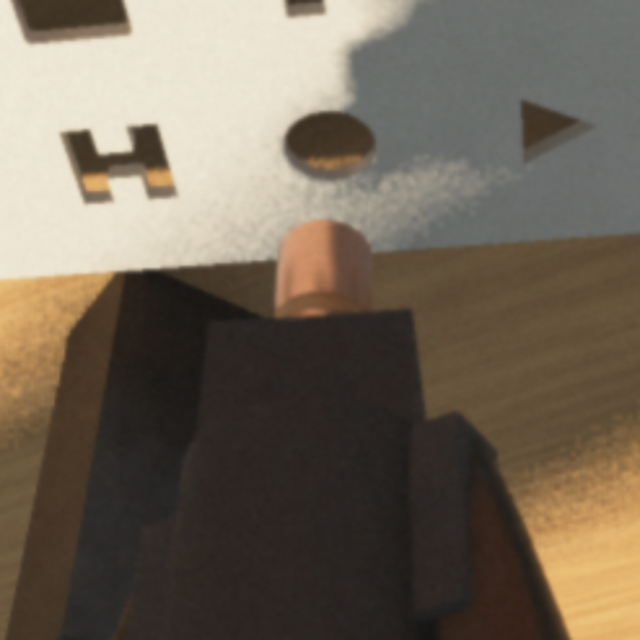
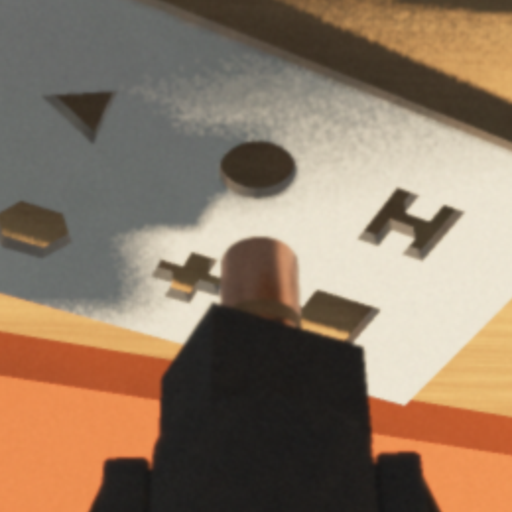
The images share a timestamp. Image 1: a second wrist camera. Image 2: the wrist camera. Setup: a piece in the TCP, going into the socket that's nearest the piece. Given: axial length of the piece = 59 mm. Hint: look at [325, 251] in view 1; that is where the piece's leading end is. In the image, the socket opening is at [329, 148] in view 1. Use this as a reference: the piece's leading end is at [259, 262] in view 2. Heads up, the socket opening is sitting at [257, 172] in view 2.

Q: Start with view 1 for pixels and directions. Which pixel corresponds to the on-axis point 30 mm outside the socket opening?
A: [321, 338]
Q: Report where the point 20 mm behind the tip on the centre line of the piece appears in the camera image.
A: [319, 393]
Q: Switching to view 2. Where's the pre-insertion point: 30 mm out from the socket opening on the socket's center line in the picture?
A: [260, 337]
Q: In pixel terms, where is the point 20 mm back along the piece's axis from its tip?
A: [261, 384]
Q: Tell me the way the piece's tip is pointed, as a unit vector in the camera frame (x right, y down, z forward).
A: [-0.04, -0.80, 0.59]
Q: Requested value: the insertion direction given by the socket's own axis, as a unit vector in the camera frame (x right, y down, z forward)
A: [-0.04, -0.80, 0.59]
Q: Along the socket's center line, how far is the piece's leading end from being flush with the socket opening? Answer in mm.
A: 17.3 mm
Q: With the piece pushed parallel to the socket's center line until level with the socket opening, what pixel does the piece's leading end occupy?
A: [257, 172]
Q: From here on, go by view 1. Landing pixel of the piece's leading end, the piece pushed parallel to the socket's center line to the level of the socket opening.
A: [329, 148]
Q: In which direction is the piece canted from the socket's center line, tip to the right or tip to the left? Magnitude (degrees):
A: 0 degrees
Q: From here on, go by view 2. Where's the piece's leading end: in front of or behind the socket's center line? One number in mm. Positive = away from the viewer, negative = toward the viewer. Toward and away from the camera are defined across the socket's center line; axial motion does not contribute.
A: 0.0
